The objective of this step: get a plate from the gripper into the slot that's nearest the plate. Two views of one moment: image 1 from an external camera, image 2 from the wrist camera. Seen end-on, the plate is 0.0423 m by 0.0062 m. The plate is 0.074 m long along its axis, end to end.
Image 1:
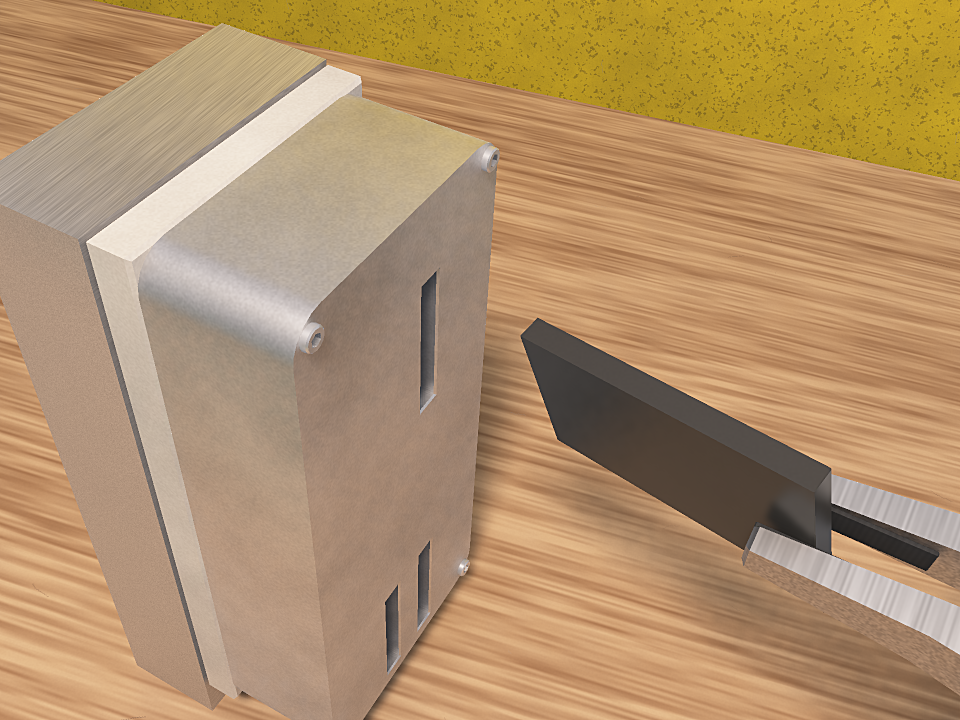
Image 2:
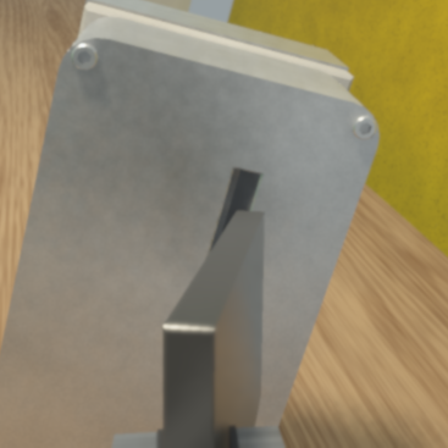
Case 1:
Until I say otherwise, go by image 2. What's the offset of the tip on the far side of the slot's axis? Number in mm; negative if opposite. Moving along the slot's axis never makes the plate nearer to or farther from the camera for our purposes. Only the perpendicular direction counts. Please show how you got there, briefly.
Image 2: tip at (249, 303), slot at (225, 245)
Image 1: tip at (547, 381), slot at (429, 344)
Let g be the gap along the axis, d the offset away from image 2's camera, and s the offset to the right in image 2
s ≈ 3.0 mm
In image 2 it looks 13.7 mm out along the axis: 0.45 g + 0.89 d - 0.02 s = 13.7
In image 1 it looks 29.7 mm out along the axis: 0.93 g + 0.35 d + 0.1 s = 29.7
Solving: g = 31.9 mm, d = -0.6 mm
Answer: -0.6
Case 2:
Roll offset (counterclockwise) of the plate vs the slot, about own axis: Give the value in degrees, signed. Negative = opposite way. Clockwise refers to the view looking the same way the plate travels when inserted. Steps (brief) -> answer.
Across its tip, its midline runs from (235, 302) to (262, 304)
Matched to the slot, that would run from (236, 299) to (262, 307)
So it's rolled about 15° counterclockwise
Answer: 15
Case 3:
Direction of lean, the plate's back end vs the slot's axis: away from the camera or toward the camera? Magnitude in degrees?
15° toward
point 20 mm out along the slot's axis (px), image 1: (499, 374)
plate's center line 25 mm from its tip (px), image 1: (630, 427)
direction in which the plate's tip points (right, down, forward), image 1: [-0.72, -0.40, 0.57]
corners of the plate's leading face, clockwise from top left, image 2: (236, 210), (264, 211), (261, 394), (234, 392)
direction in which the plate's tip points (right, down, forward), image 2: [0.12, -0.10, 0.99]
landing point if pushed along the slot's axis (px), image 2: (236, 241)
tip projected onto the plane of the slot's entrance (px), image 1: (434, 333)
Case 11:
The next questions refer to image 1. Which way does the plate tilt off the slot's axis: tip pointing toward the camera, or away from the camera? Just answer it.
away
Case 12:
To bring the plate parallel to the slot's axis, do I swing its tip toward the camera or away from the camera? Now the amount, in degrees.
17° toward
